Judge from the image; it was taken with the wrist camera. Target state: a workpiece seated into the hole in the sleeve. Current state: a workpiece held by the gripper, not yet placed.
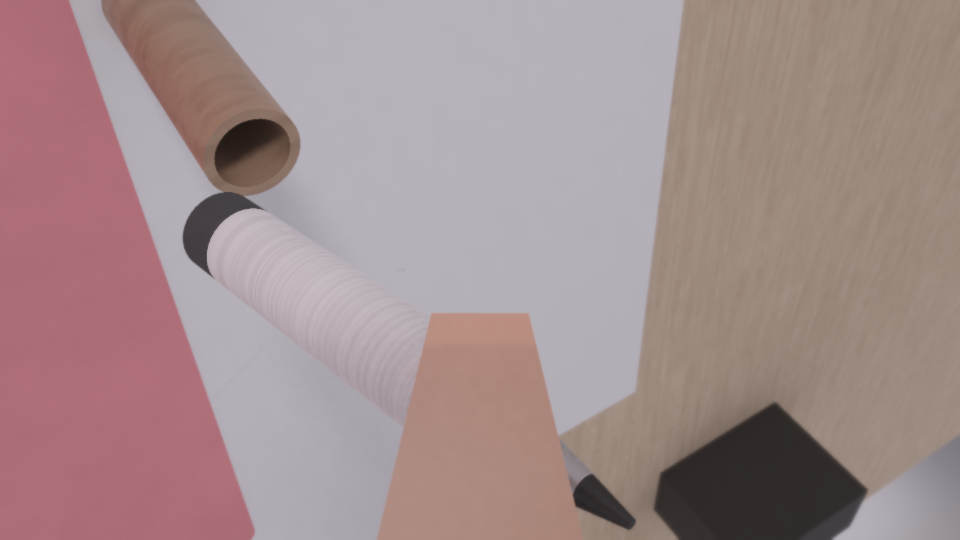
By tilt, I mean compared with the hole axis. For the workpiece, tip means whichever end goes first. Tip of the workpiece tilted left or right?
Left
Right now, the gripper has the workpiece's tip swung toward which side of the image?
Left
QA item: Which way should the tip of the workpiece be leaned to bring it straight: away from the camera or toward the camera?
The tip should be leaned 6° toward the camera.
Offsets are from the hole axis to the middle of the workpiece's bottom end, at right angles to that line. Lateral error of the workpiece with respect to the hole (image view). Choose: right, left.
Left
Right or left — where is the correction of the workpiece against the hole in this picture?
Right
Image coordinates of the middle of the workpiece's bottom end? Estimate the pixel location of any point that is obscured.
(218, 229)
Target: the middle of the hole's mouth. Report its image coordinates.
(253, 153)
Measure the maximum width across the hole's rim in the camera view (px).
80 px
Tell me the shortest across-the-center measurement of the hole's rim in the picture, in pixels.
63 px
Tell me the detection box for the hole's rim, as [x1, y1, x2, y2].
[214, 118, 290, 186]
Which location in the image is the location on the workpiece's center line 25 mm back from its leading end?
(287, 278)
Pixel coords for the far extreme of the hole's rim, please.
(269, 179)
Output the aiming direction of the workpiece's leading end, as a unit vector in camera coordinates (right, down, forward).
[-0.68, -0.39, 0.62]
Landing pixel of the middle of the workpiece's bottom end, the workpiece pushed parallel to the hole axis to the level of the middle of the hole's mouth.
(187, 177)
